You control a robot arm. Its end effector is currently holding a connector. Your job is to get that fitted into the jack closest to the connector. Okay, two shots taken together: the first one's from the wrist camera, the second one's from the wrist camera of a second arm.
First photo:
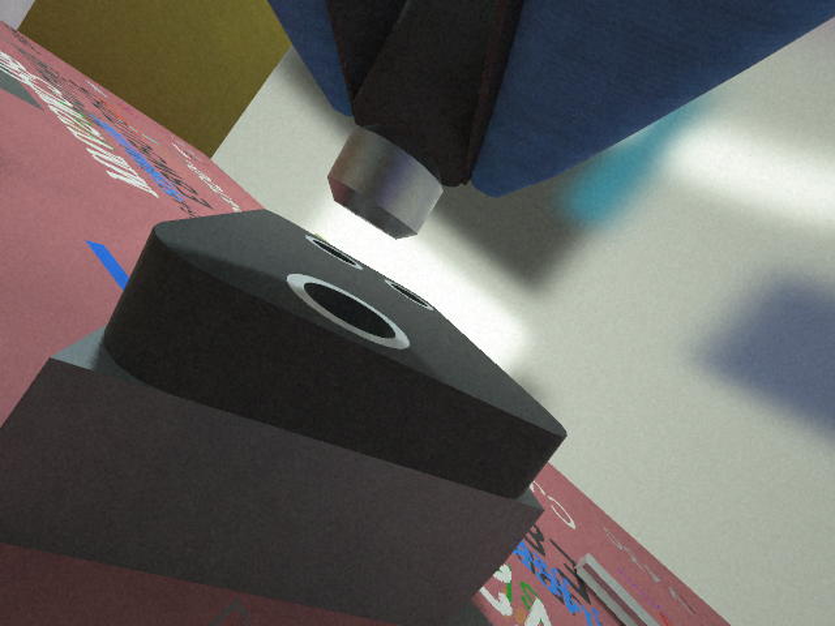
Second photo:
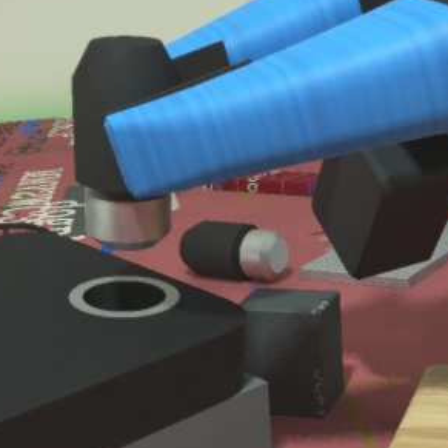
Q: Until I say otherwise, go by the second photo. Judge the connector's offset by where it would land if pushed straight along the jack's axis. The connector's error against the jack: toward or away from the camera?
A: Toward
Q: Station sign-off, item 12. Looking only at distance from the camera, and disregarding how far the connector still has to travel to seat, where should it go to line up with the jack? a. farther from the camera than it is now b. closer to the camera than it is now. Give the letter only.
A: a
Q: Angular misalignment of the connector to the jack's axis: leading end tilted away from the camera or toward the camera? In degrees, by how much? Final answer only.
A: 0°
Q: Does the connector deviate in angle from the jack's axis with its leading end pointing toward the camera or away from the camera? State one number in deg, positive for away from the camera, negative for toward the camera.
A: 0
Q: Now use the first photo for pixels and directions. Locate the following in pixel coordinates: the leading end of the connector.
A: (365, 220)
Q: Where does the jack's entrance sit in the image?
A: (351, 309)
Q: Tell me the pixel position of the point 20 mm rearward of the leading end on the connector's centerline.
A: (425, 117)
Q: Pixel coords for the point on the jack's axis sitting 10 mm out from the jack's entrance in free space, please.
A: (379, 262)
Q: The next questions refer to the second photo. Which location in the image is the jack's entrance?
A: (124, 296)
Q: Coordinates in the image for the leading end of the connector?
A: (128, 241)
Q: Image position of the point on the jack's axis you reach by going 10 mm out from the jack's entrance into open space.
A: (123, 253)
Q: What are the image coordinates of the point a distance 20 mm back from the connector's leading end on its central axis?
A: (127, 148)
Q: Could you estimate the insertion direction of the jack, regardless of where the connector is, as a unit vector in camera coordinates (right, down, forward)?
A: [-0.01, 0.91, 0.41]
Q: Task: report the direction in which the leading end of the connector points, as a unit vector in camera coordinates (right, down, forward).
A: [-0.01, 0.91, 0.41]
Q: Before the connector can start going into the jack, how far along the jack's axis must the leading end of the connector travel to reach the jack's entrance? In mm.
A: 15.0 mm
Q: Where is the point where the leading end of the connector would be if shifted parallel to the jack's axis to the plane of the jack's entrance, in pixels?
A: (129, 306)
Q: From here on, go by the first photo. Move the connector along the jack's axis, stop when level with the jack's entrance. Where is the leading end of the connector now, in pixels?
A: (324, 292)
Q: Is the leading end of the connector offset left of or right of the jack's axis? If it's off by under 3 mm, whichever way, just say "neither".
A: Left
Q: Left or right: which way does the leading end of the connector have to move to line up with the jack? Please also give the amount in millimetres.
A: 5.8 mm right
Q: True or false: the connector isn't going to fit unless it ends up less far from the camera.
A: True
